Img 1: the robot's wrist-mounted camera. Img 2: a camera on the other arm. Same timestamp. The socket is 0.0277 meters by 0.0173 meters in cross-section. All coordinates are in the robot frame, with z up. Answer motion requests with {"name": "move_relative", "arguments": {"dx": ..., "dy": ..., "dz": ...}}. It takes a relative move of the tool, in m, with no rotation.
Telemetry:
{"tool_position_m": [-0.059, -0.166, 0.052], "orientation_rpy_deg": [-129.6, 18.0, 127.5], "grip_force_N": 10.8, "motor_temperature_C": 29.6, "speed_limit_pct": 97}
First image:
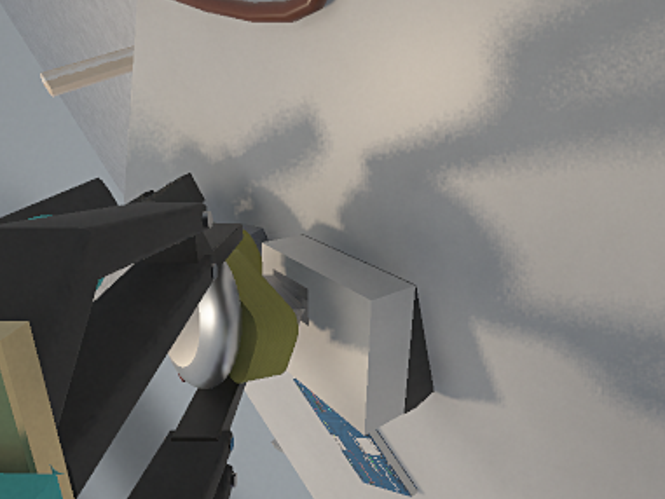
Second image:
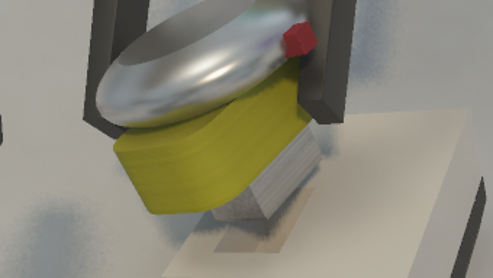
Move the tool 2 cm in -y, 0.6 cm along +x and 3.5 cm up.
{"name": "move_relative", "arguments": {"dx": 0.006, "dy": -0.020, "dz": 0.035}}
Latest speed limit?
97%
